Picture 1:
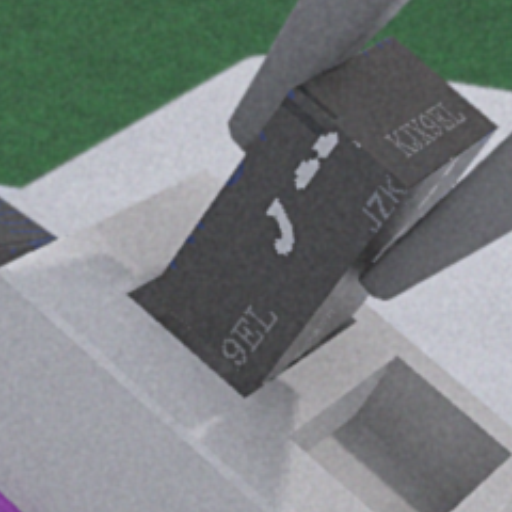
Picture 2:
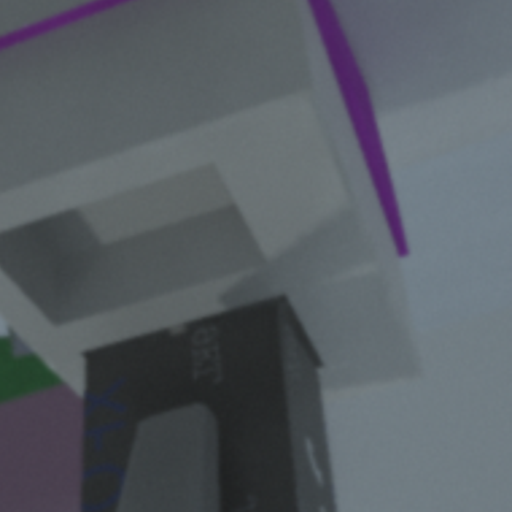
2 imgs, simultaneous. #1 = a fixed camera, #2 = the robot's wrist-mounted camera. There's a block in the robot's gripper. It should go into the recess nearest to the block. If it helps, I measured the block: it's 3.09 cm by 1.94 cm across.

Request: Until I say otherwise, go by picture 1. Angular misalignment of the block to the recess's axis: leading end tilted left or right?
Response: left
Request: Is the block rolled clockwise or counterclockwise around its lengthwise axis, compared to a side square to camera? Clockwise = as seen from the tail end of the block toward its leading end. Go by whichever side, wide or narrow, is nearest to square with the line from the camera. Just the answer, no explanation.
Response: clockwise
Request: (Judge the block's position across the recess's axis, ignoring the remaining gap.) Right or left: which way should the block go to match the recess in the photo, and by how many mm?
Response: Left, 0.8 mm
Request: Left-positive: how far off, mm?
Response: -0.8 mm
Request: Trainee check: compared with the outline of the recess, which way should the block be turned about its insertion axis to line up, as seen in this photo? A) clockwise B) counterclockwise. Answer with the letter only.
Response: A
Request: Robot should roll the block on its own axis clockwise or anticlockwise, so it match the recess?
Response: clockwise
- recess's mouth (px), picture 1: (246, 308)
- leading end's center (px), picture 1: (256, 303)
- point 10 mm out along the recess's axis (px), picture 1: (279, 256)
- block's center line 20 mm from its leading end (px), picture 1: (331, 200)
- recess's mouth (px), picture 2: (205, 359)
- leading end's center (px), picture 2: (204, 366)
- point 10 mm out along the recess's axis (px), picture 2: (210, 415)
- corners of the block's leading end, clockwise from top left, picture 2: (85, 360), (276, 302), (318, 372), (142, 421)
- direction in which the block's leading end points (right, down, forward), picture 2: [-0.05, -0.82, 0.57]
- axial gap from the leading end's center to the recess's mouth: 1.8 mm
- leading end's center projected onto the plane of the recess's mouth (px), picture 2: (203, 357)
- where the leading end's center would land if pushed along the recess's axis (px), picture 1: (250, 312)
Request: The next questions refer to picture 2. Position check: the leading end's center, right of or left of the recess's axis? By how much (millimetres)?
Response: 0.3 mm left
